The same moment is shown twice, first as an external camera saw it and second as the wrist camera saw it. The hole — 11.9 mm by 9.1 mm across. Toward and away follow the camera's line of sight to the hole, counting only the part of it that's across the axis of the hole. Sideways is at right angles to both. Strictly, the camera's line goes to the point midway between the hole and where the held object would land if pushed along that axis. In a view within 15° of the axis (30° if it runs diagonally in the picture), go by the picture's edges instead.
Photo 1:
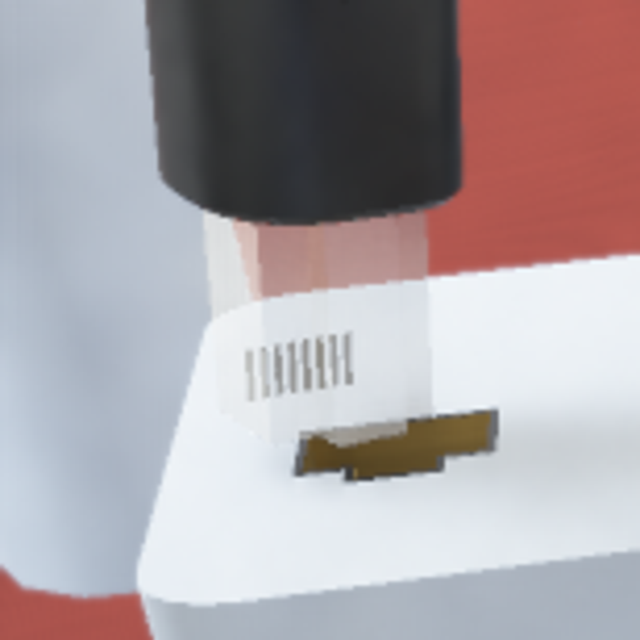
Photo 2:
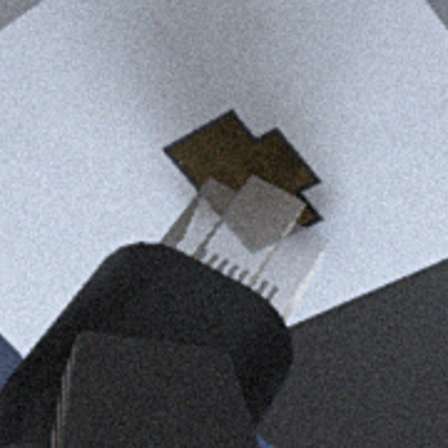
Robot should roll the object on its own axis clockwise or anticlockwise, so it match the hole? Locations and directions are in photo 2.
clockwise
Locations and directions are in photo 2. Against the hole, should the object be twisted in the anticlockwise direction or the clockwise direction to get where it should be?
clockwise
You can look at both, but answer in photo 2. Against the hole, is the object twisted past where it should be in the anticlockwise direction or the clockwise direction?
anticlockwise
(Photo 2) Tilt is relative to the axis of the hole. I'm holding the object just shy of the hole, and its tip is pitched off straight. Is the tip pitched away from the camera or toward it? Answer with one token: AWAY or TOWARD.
AWAY
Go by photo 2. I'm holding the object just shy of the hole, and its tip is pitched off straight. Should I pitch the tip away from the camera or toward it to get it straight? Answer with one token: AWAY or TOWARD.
TOWARD
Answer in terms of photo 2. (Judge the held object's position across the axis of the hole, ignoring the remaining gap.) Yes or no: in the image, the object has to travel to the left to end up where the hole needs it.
Yes
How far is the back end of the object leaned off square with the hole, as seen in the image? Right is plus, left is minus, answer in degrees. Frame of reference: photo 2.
-8°
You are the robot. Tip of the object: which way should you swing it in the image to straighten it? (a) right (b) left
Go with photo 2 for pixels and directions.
b
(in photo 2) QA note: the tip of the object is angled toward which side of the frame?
Right
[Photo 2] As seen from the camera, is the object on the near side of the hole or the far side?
far
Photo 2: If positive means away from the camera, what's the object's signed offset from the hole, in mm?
+2.9 mm
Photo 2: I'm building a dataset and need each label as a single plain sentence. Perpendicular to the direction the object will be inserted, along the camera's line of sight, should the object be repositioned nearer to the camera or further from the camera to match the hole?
It should be repositioned nearer to the camera.
